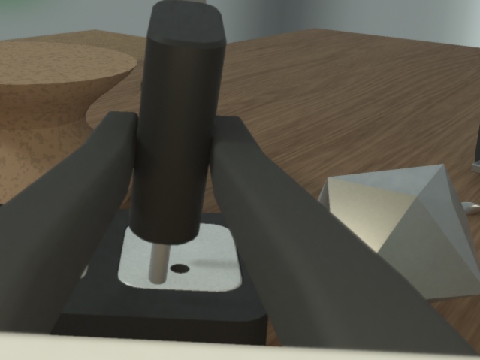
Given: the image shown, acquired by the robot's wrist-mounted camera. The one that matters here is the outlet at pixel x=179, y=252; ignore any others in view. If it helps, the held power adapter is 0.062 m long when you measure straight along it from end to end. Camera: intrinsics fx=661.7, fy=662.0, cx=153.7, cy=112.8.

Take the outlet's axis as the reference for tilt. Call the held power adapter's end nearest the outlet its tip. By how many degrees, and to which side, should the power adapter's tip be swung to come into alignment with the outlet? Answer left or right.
4 degrees, right

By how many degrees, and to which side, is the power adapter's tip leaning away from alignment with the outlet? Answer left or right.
4 degrees, left

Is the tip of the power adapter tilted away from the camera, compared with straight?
Yes

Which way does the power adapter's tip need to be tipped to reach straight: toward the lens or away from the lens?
Toward the lens, by 7°.

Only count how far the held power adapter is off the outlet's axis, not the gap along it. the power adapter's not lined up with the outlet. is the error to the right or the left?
to the left

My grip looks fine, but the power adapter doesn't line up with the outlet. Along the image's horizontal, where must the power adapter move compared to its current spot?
To the right of it.

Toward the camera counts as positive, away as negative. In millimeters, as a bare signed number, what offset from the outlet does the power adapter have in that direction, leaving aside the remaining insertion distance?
16.1

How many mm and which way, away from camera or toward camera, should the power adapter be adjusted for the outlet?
16.1 mm away from the camera.
